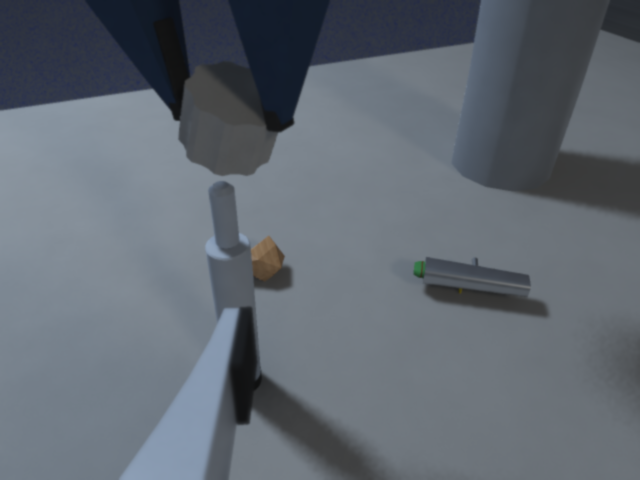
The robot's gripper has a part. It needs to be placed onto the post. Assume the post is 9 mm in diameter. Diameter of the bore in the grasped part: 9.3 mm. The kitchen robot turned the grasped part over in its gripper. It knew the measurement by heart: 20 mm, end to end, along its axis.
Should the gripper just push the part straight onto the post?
No. Tilt the part's top 13.6° left and 15.6° to the far side, pivoting on its bottom. Shift the part 3.1 mm left. Then push it straight on.
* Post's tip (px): (220, 185)
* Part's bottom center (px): (225, 143)
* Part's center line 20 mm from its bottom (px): (237, 94)
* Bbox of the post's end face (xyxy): [212, 181, 228, 189]
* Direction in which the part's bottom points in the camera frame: [-0.31, 0.60, 0.74]
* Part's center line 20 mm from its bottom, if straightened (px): (219, 83)
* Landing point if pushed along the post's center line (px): (229, 184)
